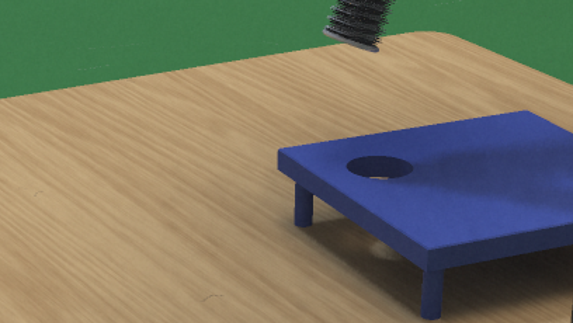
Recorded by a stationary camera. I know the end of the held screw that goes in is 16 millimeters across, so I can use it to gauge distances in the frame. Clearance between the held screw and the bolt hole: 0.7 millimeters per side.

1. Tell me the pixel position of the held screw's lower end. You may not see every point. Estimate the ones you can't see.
(349, 43)
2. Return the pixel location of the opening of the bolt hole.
(379, 167)
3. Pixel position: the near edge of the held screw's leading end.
(351, 45)
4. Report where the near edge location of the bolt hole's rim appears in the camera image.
(379, 178)
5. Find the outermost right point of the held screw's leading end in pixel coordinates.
(376, 52)
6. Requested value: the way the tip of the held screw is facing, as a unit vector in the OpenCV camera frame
[-0.32, 0.91, 0.27]
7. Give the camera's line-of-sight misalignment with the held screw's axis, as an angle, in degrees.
86°
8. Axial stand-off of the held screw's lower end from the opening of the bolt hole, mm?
31.4 mm
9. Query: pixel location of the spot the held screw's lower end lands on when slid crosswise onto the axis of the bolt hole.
(385, 49)
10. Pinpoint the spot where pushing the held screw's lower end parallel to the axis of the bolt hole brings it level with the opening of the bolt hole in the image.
(344, 159)
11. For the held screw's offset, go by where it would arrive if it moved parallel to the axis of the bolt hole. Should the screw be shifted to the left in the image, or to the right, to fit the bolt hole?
It should be shifted to the right.
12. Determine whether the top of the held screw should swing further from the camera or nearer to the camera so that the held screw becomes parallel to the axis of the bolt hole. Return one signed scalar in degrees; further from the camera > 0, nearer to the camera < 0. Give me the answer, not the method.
-12
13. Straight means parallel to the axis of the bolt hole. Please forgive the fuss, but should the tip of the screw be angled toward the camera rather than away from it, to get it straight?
No
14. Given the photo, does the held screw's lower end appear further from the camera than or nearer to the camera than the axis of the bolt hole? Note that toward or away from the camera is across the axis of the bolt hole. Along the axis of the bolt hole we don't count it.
Further
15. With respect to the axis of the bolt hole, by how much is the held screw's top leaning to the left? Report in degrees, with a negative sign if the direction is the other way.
-17
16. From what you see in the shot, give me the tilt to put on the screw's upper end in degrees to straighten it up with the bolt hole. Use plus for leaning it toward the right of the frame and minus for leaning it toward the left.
-17°
